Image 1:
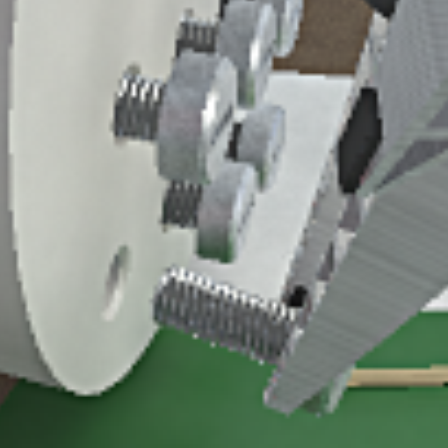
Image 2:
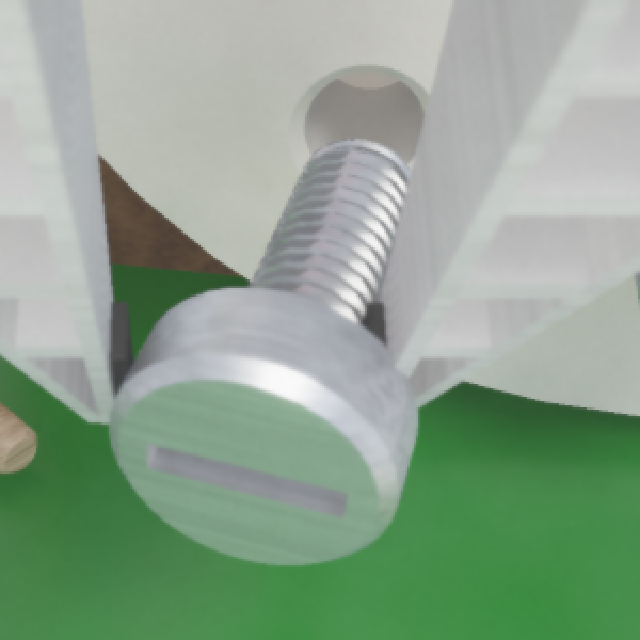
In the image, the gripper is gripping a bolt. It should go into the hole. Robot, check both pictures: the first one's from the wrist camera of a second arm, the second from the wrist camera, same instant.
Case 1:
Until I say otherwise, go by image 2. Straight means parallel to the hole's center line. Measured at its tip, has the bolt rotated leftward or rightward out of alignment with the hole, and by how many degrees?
Rightward, 10°
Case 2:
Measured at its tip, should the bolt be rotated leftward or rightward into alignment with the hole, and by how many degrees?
Leftward, 10°
